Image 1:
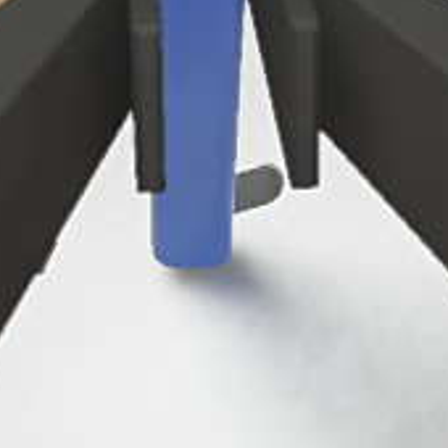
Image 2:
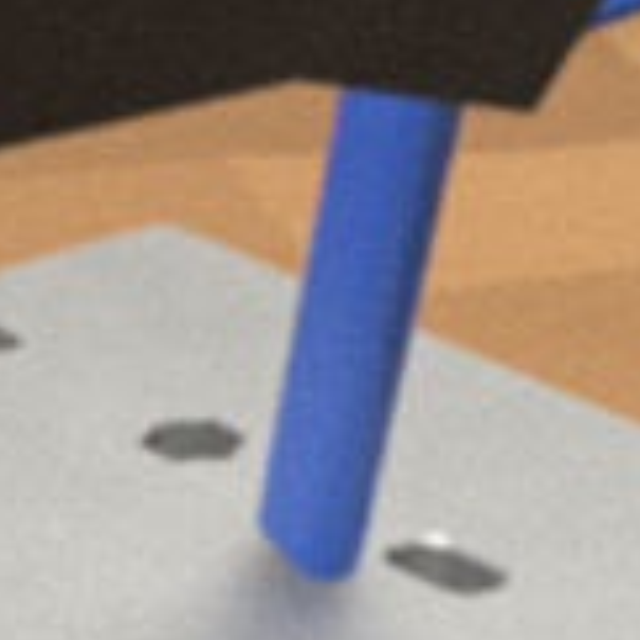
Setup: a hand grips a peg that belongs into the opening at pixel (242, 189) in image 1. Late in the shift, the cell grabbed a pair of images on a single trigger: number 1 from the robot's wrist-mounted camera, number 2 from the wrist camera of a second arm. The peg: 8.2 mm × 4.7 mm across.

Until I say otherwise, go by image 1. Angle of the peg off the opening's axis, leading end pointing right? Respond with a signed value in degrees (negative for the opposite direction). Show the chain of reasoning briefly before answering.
Leading end at [191, 246]
30 mm back along its center line: [195, 61]
If it were straight, that would be at [96, 54]
The difference has a component of 87.1 px right
At about 11.1 px/mm, that's 87.1 / 11.1 = 7.8 mm
Its top leans asin(7.8 / 30) = 15° that way, so its leading end points left
Final answer: -15

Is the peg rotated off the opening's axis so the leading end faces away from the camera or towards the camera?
Away

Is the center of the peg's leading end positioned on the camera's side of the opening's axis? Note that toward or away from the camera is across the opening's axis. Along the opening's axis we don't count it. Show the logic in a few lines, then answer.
Image 1: leading end at [191, 246], opening at [242, 189]
Image 2: leading end at [308, 538], opening at [445, 564]
Let g be the gap along the axis, d the offset away from image 1's camera, and s the offset to the right in image 1
s ≈ -7.3 mm
In image 1 it looks -2.9 mm out along the axis: 0.63 g + 0.78 d + 0.03 s = -2.9
In image 2 it looks 1.2 mm out along the axis: 0.9 g + 0.37 d - 0.23 s = 1.2
Solving: g = 1.3 mm, d = -4.5 mm
Final answer: Yes

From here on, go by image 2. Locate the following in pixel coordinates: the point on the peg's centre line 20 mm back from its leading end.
[360, 289]

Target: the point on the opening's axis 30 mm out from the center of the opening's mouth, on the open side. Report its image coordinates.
[472, 106]

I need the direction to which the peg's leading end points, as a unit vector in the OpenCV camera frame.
[-0.08, 0.69, 0.72]

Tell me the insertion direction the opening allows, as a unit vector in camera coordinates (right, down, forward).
[0.02, 0.87, 0.49]

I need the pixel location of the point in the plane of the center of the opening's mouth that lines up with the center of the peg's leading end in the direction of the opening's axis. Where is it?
[307, 558]

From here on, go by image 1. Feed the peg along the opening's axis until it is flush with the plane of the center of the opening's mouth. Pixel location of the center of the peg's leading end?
[195, 254]
